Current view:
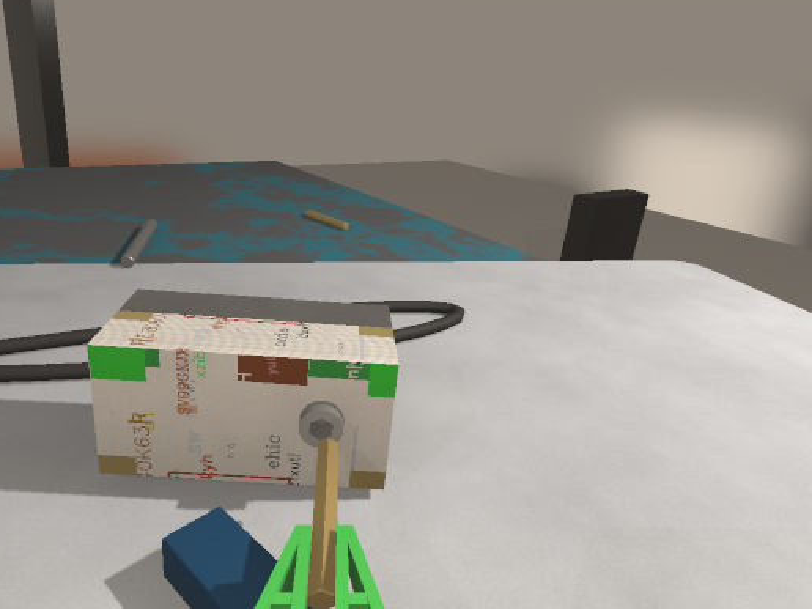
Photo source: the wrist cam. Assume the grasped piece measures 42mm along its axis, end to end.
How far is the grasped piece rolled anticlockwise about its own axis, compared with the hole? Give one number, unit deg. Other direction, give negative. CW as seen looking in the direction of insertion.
4
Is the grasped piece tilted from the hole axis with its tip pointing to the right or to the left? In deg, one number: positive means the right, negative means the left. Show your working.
Tip at (328, 446)
30 mm back along its center line: (324, 546)
If it were straight, that would be at (324, 546)
The difference has a component of 0.0 px to the right
At about 5.32 px/mm, that's 0.0 / 5.32 = 0.0 mm
Its rear end leans asin(0.0 / 30) = 0° that way
So: 0
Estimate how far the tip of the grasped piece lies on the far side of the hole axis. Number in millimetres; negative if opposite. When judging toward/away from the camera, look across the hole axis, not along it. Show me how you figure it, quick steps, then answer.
Tip at (328, 446), hole at (320, 429)
Gap along the axis ≈ 3.8 mm
Pushed straight in, it lands at (329, 437)
Its miss has a component of 7.2 px further from the camera
Scale that way ≈ 3.47 px/mm
Offset = 7.2 / 3.47 = 2.1 mm
So: 2.1
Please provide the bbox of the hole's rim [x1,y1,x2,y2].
[309, 418, 332, 439]
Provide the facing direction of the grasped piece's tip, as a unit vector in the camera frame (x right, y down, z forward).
[0.00, -0.36, 0.93]
